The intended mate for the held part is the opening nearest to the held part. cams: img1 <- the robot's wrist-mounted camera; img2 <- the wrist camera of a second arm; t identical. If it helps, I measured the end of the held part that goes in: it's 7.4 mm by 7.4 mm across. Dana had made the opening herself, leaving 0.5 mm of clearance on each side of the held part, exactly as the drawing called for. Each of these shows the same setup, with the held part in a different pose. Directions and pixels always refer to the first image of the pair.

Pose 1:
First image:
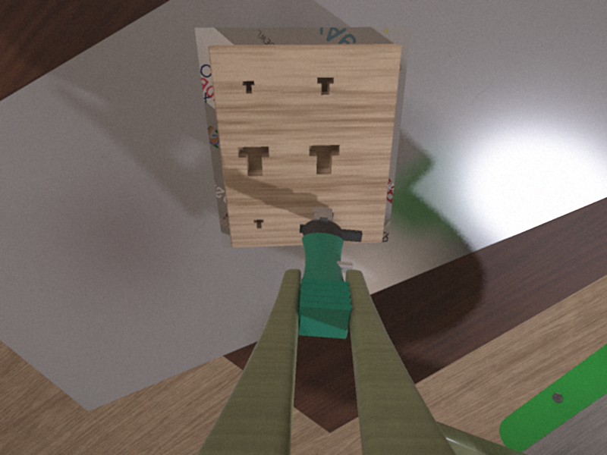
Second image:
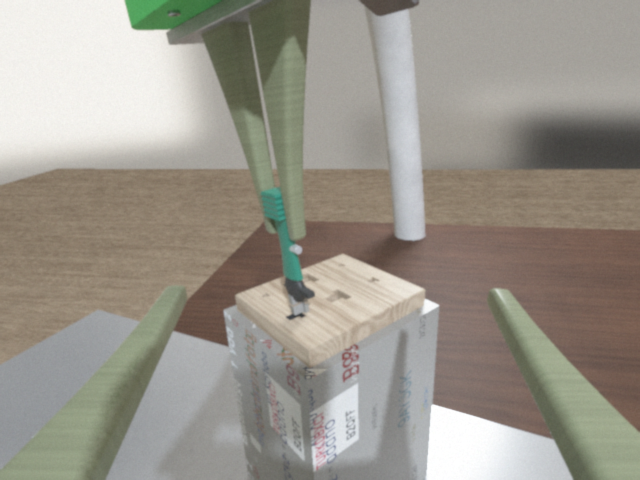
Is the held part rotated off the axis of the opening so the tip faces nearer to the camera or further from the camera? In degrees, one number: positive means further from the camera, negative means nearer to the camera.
-2
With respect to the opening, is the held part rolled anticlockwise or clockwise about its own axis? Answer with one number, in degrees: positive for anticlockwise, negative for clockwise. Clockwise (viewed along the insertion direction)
-5
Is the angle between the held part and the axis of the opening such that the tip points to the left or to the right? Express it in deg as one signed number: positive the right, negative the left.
5
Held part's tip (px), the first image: (322, 215)
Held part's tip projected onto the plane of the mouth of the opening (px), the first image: (322, 214)
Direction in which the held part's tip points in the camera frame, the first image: [0.02, -0.51, 0.86]

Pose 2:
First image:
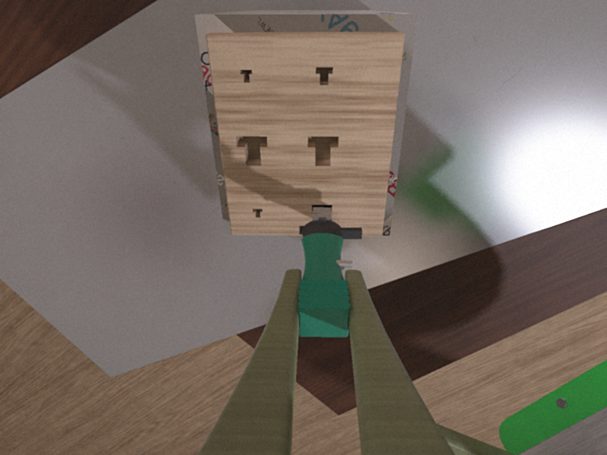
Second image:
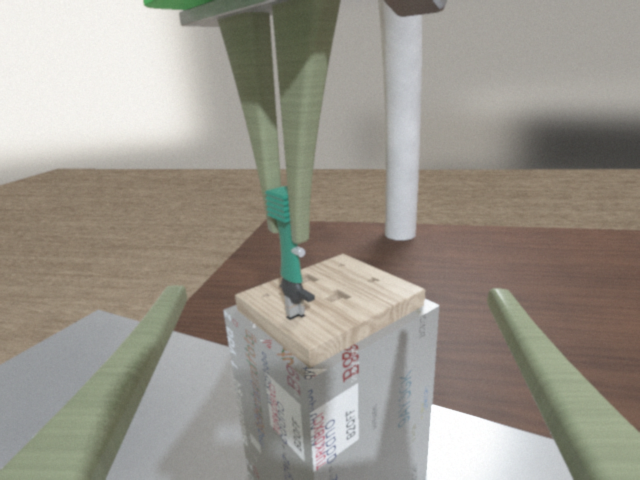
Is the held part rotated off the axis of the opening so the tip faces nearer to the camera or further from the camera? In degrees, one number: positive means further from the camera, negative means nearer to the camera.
0
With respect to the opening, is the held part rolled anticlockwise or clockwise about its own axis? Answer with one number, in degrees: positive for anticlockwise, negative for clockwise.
0
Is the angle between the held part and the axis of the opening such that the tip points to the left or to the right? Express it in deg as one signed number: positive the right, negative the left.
0
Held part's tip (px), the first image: (321, 215)
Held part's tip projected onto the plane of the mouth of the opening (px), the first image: (321, 213)
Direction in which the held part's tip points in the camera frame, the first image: [0.02, -0.51, 0.86]

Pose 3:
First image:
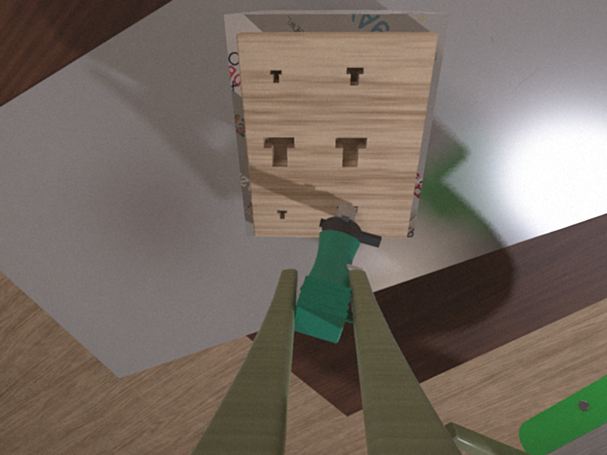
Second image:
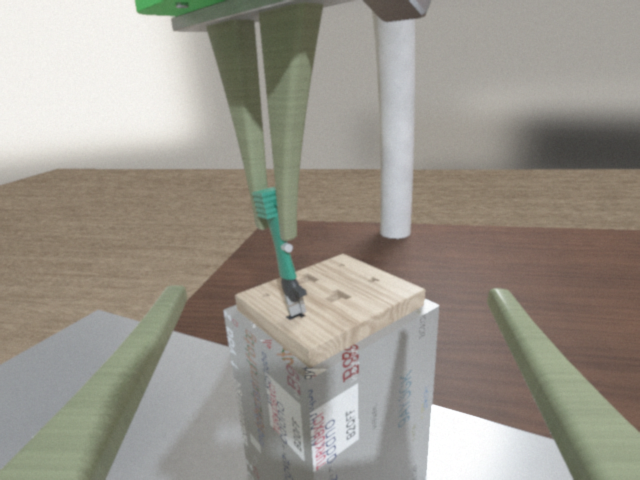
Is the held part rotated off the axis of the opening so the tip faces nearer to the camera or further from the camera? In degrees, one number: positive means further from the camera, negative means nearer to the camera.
-1
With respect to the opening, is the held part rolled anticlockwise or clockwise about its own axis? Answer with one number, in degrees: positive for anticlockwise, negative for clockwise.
-11
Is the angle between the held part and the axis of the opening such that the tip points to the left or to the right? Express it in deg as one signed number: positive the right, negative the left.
11
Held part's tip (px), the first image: (346, 212)
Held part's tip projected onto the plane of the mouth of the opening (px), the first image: (346, 211)
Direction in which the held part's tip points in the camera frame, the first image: [0.21, -0.54, 0.82]

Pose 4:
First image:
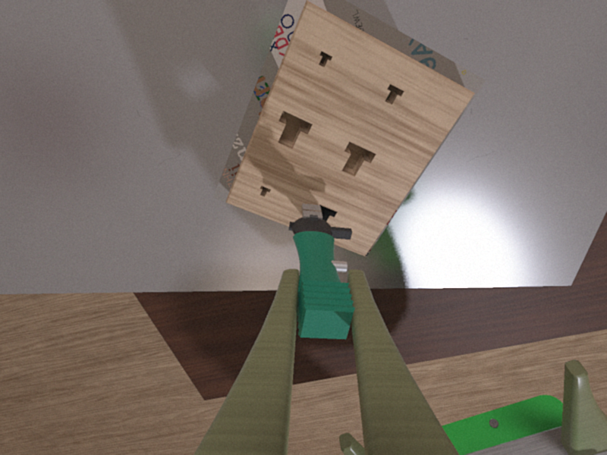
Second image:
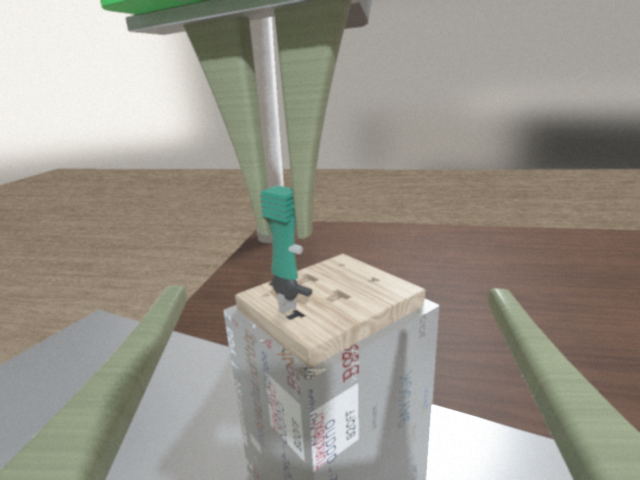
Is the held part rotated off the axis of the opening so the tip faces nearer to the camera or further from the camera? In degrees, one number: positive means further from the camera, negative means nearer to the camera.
-2
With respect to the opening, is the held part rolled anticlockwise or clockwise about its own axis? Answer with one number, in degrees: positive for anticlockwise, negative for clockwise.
17
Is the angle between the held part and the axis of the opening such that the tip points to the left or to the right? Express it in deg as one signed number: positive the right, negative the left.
-3
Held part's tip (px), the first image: (309, 211)
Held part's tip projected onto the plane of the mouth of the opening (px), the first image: (309, 210)
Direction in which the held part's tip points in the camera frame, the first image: [-0.07, -0.54, 0.84]

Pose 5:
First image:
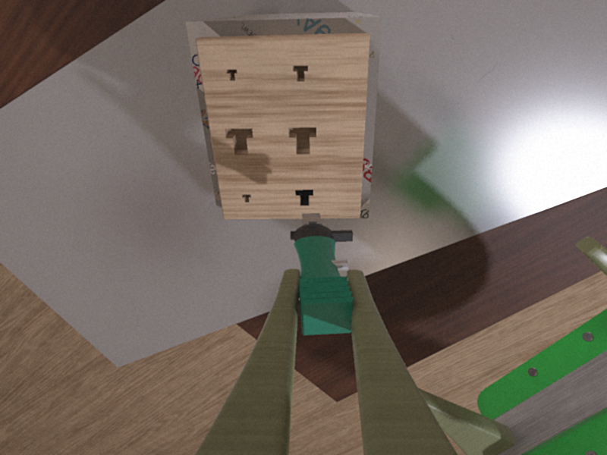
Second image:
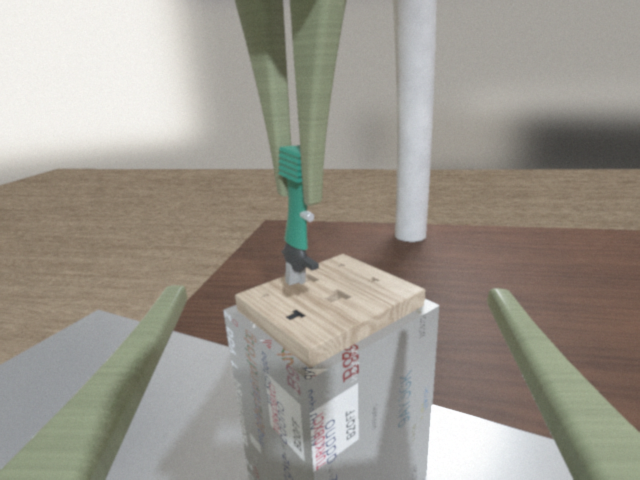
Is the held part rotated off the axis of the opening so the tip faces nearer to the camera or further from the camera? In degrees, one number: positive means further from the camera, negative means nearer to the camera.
4
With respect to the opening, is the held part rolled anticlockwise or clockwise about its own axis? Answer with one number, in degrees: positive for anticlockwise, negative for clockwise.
-1
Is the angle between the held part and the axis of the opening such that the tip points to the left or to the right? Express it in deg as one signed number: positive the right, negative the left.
-5
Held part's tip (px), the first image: (310, 220)
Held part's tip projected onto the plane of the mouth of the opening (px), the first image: (311, 199)
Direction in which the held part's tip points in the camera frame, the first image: [-0.07, -0.45, 0.89]
